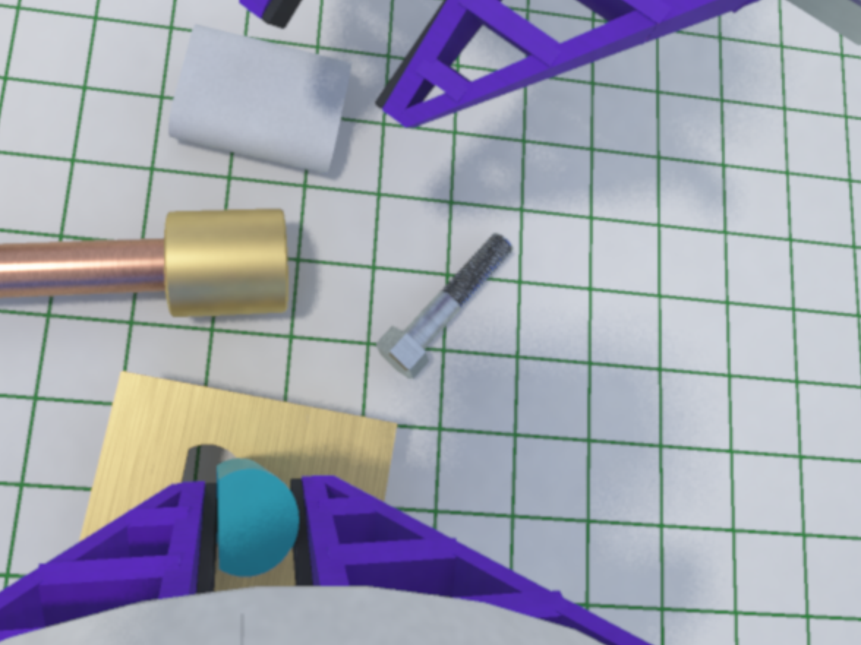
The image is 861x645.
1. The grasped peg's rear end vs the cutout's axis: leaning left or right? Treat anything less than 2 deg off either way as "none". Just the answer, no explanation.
right
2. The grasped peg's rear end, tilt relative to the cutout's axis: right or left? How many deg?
right, 3 deg
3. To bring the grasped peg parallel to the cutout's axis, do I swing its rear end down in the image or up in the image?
down
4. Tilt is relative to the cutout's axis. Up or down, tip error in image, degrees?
Down 5°
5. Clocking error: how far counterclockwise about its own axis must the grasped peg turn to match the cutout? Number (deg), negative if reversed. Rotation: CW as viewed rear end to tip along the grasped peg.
-13
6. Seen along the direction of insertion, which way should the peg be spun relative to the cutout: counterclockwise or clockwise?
It should be spun clockwise.
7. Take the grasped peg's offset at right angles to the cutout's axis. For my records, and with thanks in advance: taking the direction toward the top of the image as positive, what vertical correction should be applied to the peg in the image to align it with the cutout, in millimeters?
+1.1 mm
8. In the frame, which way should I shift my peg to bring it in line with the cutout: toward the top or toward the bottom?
top
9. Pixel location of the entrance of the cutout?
[205, 484]
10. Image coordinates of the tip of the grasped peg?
[237, 495]
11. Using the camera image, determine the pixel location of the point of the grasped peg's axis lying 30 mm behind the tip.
[246, 516]
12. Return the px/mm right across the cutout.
5.7
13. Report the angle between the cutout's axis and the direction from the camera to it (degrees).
9 deg
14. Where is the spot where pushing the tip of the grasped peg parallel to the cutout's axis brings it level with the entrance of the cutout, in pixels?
[238, 490]
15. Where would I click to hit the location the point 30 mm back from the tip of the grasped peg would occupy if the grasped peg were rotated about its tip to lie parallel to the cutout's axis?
[234, 537]
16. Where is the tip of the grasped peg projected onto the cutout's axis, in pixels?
[203, 489]
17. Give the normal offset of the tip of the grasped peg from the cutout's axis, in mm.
5.9 mm
